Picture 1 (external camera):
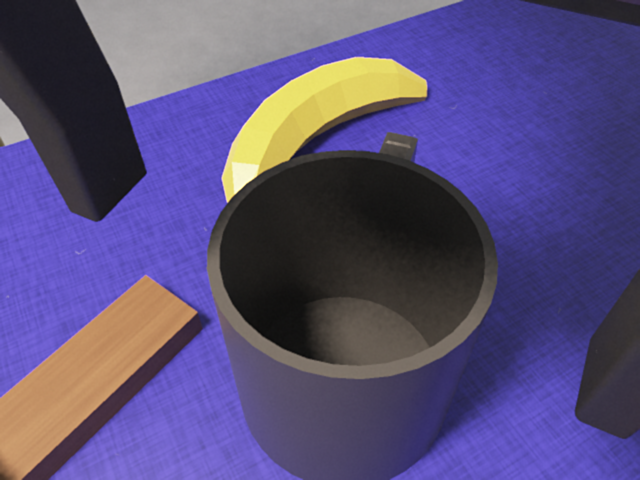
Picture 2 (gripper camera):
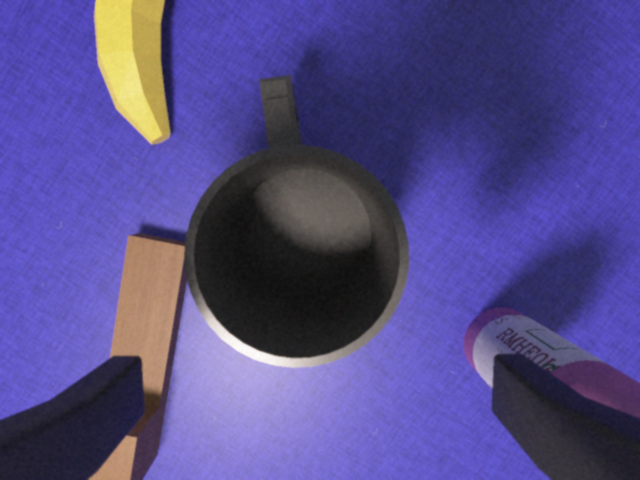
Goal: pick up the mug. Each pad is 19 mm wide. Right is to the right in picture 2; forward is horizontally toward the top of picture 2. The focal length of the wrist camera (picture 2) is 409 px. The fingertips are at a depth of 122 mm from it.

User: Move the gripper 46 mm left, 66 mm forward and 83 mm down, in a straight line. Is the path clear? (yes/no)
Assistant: no
